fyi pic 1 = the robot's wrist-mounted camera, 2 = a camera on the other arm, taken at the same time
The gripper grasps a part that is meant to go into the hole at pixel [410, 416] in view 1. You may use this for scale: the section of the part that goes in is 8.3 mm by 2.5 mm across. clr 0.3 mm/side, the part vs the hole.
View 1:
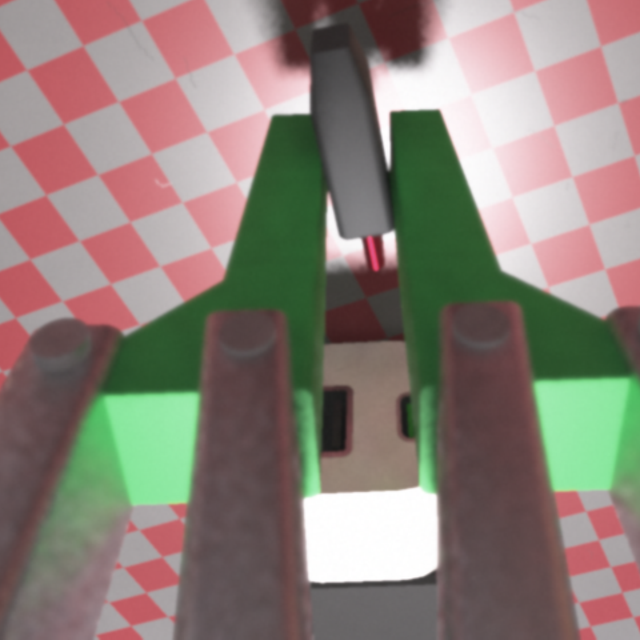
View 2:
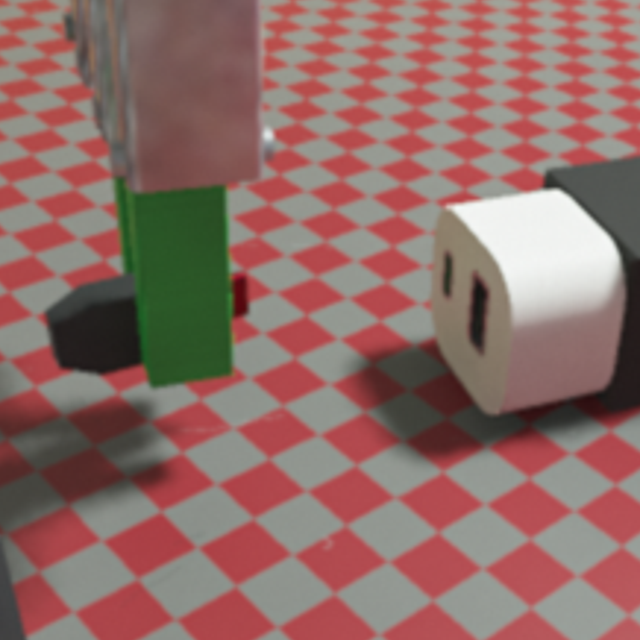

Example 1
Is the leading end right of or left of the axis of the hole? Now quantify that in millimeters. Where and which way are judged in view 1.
left, 3.2 mm

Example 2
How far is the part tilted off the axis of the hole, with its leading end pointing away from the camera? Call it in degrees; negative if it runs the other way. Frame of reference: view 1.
-0.9

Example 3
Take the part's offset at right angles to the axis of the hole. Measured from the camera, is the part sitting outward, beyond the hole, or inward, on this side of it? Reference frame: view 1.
Inward

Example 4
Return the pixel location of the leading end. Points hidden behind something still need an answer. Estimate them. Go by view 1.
[375, 252]

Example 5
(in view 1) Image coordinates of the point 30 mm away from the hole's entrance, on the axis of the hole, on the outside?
[399, 270]

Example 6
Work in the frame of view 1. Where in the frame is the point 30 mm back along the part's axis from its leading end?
[332, 47]

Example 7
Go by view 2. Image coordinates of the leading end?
[246, 292]

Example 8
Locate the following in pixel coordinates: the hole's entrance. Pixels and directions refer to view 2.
[447, 275]

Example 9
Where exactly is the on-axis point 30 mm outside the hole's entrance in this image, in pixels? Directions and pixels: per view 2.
[286, 304]

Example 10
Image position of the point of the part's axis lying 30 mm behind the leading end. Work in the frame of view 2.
[60, 338]

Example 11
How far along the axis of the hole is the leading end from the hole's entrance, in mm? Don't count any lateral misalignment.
37.7 mm

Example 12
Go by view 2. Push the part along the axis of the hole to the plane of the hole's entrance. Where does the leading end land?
[456, 256]

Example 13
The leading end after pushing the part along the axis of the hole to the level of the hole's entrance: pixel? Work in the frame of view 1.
[392, 445]
